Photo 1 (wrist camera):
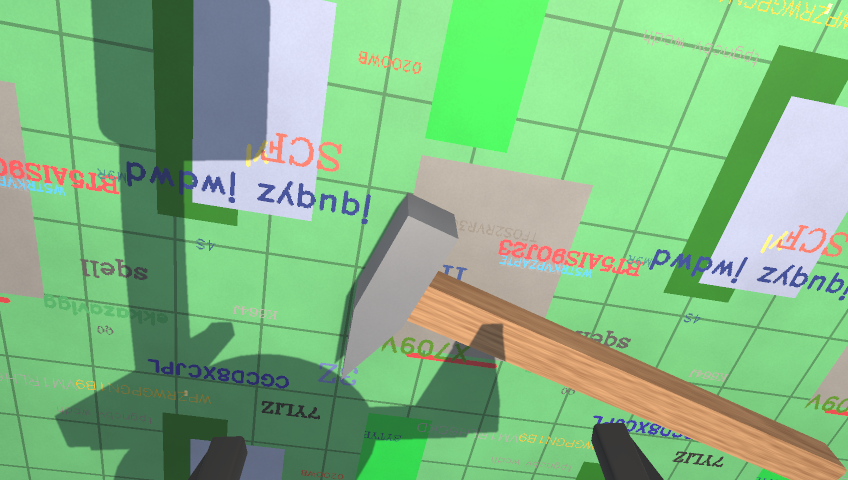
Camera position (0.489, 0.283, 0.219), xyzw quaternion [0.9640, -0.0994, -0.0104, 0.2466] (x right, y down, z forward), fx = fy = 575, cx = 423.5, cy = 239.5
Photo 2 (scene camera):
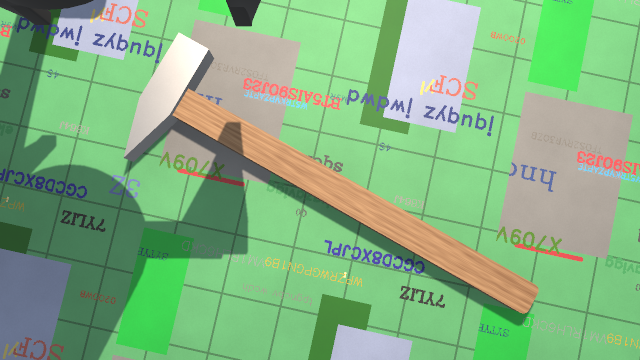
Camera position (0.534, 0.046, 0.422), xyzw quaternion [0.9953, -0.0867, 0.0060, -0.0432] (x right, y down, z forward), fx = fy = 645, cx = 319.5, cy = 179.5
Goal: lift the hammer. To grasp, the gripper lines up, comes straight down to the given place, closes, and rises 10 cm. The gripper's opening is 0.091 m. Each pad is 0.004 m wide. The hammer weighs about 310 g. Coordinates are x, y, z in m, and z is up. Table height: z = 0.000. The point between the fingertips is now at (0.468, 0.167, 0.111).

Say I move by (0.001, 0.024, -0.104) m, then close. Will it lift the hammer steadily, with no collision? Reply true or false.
false

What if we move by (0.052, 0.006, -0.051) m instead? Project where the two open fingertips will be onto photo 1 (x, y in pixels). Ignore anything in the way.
(429, 283) and (704, 275)

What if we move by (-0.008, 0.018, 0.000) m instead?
(191, 399) and (556, 387)

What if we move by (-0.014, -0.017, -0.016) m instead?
(235, 449) and (535, 439)

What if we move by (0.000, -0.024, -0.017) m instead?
(286, 453) and (580, 443)

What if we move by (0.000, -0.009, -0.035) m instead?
(281, 378) and (562, 369)

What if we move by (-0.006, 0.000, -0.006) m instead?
(232, 430) and (565, 418)
